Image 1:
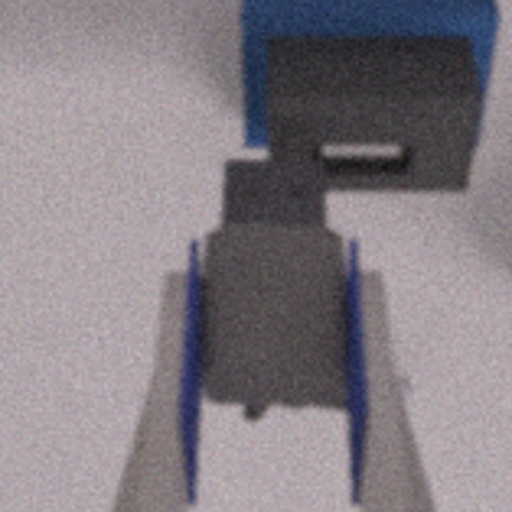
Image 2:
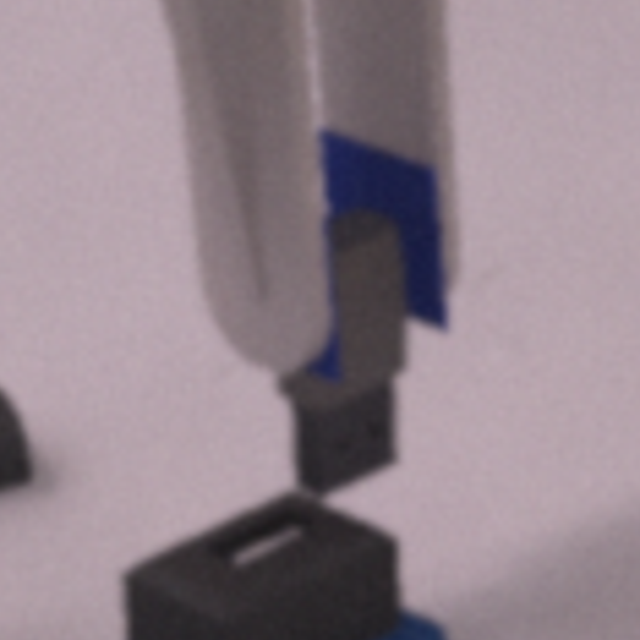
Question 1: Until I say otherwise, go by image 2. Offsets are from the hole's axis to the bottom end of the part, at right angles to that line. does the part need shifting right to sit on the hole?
no
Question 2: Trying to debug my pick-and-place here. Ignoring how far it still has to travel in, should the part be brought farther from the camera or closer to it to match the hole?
Closer
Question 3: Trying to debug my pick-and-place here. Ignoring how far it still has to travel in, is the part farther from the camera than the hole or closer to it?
Farther
